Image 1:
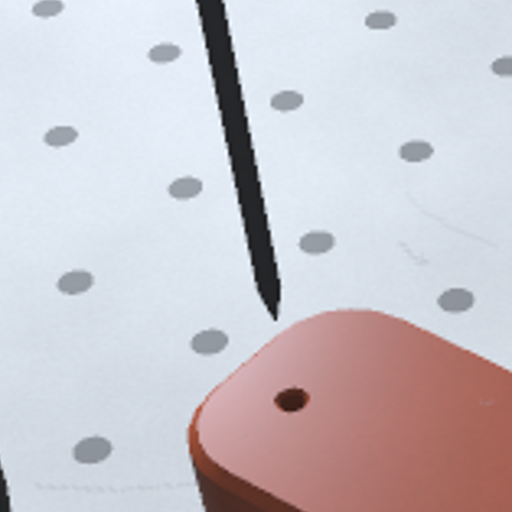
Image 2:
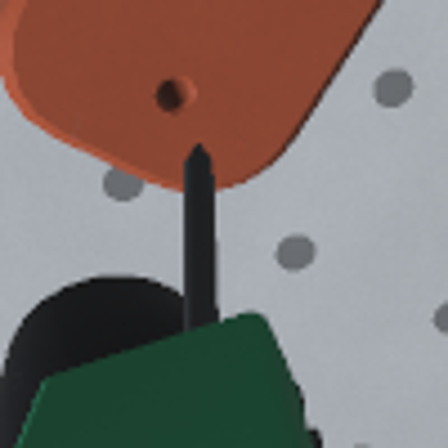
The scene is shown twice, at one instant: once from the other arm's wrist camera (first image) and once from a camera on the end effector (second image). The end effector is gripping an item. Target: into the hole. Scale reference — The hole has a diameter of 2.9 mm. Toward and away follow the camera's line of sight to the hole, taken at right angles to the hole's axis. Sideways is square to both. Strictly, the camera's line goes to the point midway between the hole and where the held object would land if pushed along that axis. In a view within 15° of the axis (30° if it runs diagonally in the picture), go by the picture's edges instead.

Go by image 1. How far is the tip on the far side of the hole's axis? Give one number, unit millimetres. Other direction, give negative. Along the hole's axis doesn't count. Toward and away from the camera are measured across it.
0.0
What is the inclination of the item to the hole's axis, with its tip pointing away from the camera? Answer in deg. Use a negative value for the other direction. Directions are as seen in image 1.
-10.3
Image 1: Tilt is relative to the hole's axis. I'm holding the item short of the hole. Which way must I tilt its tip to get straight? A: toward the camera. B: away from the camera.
B
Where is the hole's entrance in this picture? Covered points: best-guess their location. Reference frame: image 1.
(292, 400)
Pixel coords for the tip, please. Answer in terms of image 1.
(275, 320)
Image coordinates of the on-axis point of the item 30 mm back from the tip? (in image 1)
(219, 48)
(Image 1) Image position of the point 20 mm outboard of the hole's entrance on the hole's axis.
(262, 256)
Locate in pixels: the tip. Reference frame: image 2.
(198, 144)
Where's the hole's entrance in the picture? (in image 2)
(175, 94)
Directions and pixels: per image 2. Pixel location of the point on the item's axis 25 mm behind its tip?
(201, 301)
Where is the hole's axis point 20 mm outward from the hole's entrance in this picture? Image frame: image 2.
(216, 186)
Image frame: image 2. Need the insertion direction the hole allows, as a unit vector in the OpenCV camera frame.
[-0.19, -0.42, 0.89]
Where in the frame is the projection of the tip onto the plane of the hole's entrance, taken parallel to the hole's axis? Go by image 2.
(176, 94)
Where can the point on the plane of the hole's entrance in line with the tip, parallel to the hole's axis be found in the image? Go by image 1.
(292, 400)
